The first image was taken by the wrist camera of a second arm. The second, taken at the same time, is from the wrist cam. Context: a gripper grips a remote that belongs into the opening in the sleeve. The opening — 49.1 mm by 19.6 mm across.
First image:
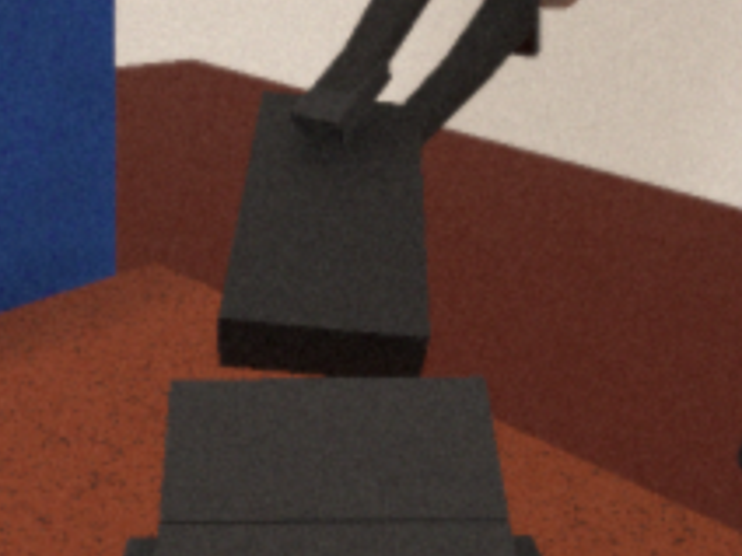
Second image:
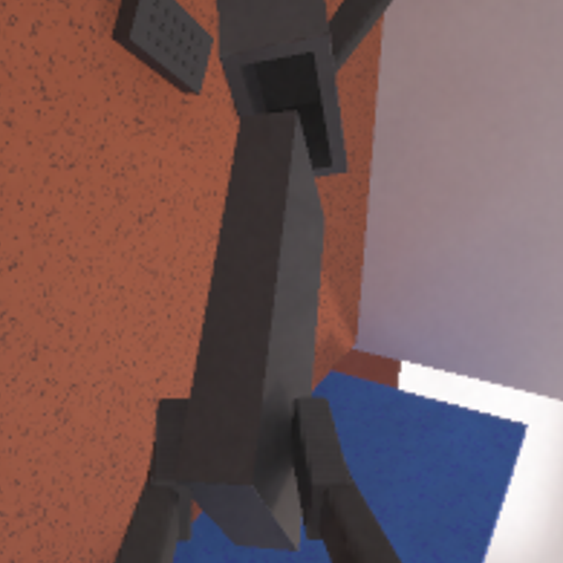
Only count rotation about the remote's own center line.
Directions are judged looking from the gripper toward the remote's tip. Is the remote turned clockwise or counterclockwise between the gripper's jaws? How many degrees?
counterclockwise, 17°
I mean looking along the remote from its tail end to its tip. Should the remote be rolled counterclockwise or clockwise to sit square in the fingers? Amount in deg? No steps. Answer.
clockwise, 17°
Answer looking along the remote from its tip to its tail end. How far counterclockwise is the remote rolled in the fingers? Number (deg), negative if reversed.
-17
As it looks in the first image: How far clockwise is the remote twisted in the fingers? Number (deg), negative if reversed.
17
